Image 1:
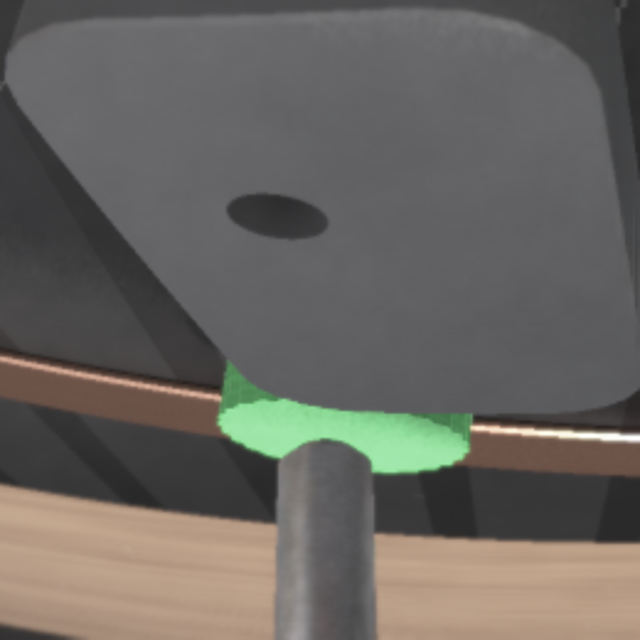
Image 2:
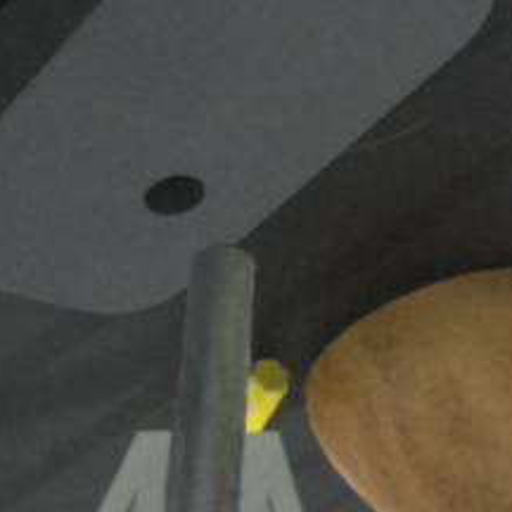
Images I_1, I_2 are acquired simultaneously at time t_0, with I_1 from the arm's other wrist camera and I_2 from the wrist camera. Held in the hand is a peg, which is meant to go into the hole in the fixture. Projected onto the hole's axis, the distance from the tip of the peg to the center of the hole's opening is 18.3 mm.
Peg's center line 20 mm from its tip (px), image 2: (212, 405)

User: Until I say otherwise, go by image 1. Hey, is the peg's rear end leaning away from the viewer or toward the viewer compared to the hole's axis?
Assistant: Toward

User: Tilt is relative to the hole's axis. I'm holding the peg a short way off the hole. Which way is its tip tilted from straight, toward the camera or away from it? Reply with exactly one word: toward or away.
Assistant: away

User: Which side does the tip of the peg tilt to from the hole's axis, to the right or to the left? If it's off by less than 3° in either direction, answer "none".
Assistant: Left

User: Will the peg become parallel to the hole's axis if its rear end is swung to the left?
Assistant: Yes
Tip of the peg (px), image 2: (223, 254)
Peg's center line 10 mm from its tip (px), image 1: (325, 555)
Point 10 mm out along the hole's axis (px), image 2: (188, 251)
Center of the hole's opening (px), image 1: (277, 217)

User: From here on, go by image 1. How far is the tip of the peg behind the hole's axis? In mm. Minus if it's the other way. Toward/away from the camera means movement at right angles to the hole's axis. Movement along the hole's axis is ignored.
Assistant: +8

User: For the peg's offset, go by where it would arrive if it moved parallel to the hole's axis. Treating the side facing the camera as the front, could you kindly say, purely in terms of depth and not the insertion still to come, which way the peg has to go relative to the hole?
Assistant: Toward the front
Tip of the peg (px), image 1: (325, 453)
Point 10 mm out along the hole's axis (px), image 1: (259, 322)
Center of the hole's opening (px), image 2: (174, 195)
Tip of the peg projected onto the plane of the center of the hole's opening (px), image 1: (351, 263)
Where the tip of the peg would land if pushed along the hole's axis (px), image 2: (194, 146)

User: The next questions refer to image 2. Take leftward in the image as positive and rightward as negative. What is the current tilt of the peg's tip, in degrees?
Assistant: -16.2°

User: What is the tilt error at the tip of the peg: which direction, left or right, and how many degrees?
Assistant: Right, 16.2°
